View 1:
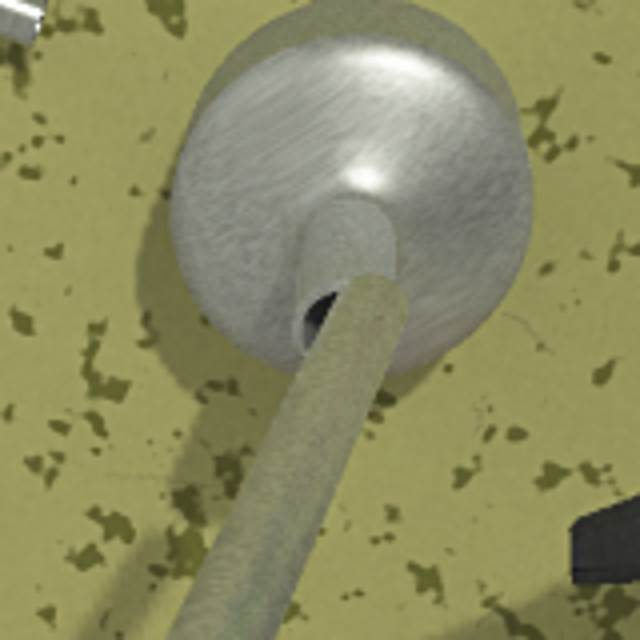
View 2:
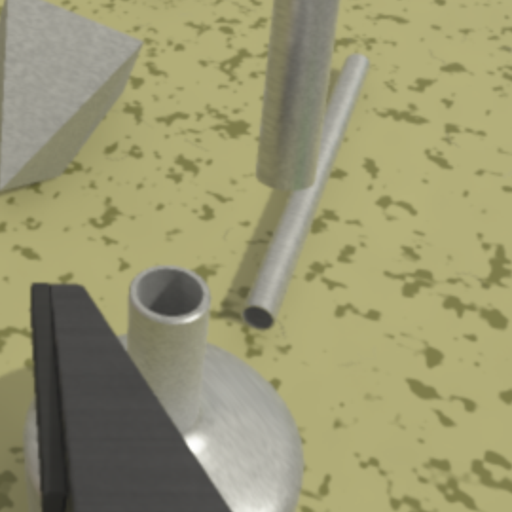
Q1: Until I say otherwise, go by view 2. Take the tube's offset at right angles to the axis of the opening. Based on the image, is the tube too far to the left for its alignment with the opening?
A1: No
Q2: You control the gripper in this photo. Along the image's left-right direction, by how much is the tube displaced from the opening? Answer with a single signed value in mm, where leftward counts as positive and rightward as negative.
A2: -16 mm
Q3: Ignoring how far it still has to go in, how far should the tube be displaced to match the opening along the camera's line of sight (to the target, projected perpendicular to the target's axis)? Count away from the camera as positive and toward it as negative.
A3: +1 mm
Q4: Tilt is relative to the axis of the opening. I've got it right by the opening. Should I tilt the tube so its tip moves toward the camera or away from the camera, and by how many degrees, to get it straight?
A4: Tip away from the camera, 10°
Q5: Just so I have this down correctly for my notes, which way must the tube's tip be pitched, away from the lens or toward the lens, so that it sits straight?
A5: Away
